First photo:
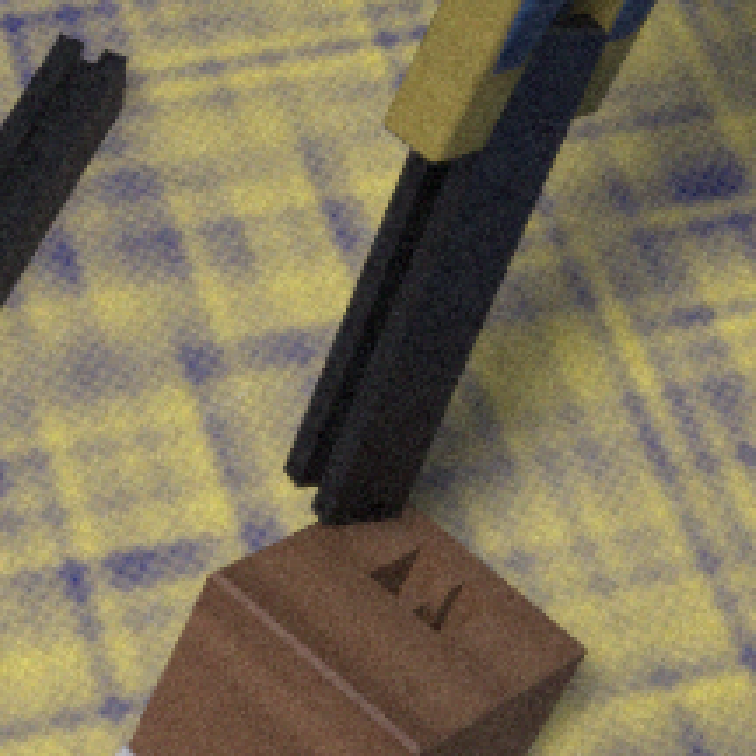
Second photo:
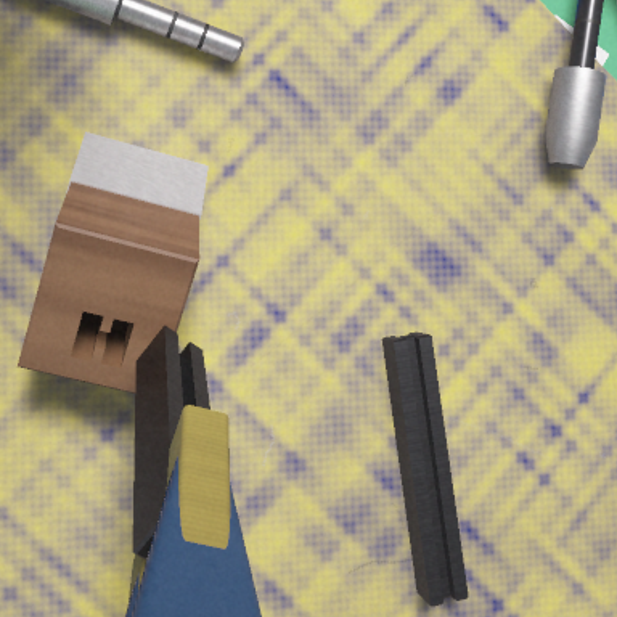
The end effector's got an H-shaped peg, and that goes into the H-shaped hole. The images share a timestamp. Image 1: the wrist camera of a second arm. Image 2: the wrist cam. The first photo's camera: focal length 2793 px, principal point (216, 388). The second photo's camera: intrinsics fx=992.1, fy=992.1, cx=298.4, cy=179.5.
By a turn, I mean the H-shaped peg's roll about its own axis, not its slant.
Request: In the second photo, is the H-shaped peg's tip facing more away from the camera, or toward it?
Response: Away
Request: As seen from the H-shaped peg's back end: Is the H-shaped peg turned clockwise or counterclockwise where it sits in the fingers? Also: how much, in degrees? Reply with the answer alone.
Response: Clockwise, 21°
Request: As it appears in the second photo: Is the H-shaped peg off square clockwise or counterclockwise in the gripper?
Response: Clockwise
